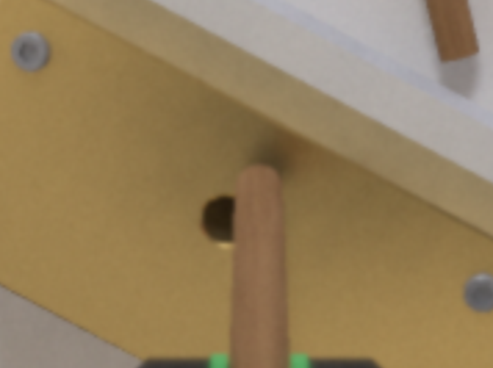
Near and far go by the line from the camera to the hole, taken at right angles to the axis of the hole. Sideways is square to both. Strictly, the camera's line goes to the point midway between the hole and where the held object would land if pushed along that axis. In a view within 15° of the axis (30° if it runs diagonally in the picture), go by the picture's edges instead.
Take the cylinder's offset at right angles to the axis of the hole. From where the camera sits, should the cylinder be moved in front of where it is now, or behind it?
behind

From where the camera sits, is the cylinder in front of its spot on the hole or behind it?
in front

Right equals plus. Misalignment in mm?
1.1 mm

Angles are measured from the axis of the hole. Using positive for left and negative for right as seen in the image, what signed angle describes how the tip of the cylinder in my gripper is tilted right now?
10.4°

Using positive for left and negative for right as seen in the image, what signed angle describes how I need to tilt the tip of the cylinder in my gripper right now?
-10.4°
